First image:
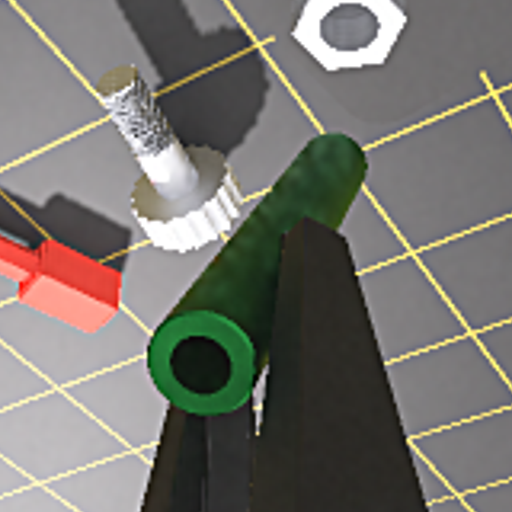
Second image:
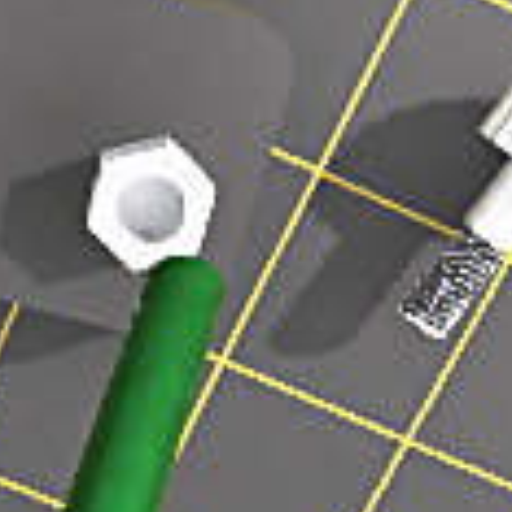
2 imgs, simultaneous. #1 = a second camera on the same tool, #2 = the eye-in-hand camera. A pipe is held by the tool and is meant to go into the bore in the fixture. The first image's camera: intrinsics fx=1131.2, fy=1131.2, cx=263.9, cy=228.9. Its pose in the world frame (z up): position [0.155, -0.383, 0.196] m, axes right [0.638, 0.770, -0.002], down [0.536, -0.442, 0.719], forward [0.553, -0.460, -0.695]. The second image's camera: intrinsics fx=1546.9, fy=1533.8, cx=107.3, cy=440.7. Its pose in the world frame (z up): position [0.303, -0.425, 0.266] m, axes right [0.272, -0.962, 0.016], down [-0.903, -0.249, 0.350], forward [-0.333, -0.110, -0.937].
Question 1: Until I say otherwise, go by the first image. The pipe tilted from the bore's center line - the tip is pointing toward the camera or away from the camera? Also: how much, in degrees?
30 degrees away
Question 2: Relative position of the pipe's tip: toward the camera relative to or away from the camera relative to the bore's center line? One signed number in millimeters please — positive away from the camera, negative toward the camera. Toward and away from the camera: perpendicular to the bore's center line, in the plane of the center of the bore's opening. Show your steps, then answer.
The first image: tip at (333, 165), bore at (349, 27)
The second image: tip at (186, 285), bore at (151, 210)
Let g be the gap along the axis, d the offset away from the first image's camera, and s the offset to the right in the first image
s ≈ -4.4 mm
In the first image it looks 21.2 mm out along the axis: 0.59 g + 0.81 d + 0.01 s = 21.2
In the second image it looks 2.6 mm across the axis (right is positive): 0.88 d - 0.48 s = 2.6
Solving: g = 35.2 mm, d = 0.6 mm
So: 0.6
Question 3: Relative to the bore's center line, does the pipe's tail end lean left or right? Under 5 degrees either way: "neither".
Left
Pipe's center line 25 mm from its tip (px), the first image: (304, 209)
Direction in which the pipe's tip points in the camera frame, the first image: [0.22, -0.29, 0.93]
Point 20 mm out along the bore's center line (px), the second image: (156, 239)
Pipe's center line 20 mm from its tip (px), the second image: (152, 388)
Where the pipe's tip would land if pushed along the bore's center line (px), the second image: (172, 228)
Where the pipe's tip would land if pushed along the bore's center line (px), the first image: (325, 32)
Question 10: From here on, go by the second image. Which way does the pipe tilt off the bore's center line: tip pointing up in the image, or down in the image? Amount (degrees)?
26 degrees up
